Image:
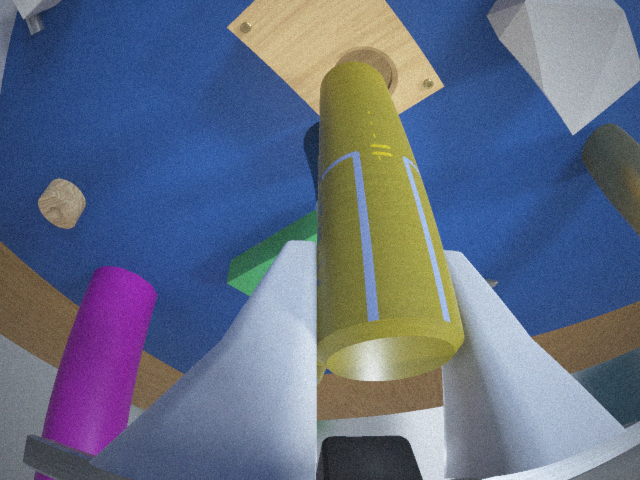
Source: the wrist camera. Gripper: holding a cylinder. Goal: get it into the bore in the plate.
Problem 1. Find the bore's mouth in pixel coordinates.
[363, 79]
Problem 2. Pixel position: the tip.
[352, 90]
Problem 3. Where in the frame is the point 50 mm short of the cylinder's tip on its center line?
[366, 164]
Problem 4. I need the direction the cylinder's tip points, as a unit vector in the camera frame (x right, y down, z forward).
[0.02, -0.76, 0.66]
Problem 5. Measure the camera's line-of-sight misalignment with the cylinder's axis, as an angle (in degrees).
24 degrees
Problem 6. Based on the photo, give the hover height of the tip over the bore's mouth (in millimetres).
11.8 mm
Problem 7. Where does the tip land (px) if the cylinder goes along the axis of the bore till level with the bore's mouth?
[350, 79]
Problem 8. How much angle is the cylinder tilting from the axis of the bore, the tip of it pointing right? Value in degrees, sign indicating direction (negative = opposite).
1
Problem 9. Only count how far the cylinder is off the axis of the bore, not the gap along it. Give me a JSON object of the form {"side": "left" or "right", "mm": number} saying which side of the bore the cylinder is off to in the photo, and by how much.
{"side": "left", "mm": 5.1}
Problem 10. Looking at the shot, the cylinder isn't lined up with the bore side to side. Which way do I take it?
Right
